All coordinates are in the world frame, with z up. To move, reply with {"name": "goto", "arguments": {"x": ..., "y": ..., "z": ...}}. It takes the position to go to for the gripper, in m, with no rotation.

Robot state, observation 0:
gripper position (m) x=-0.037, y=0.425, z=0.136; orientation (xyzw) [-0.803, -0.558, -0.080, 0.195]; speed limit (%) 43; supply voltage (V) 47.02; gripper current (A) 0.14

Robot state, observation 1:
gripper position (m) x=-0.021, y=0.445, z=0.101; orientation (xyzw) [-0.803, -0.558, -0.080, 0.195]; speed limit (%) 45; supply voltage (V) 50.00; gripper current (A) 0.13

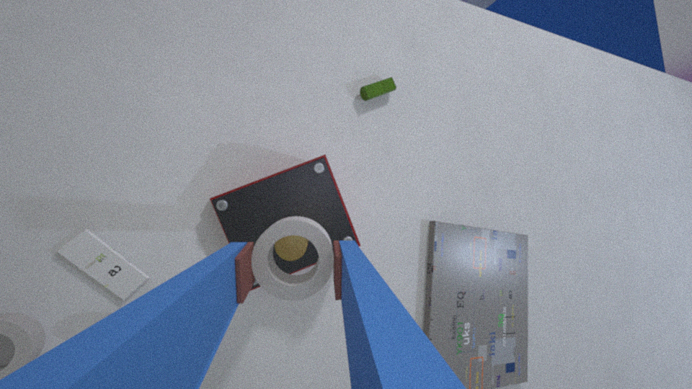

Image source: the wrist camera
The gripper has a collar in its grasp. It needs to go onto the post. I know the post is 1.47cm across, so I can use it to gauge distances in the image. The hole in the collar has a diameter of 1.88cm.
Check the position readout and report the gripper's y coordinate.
0.445

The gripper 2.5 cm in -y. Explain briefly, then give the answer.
Now at x=-0.021, y=0.445, z=0.101
Move by x=0.000, y=-0.025, z=0.000
x: -0.021 + 0.000 = -0.021
y: 0.445 - 0.025 = 0.420
z: 0.101 + 0.000 = 0.101
So: {"name": "goto", "arguments": {"x": -0.021, "y": 0.420, "z": 0.101}}

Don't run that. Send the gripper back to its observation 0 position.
{"name": "goto", "arguments": {"x": -0.037, "y": 0.425, "z": 0.136}}
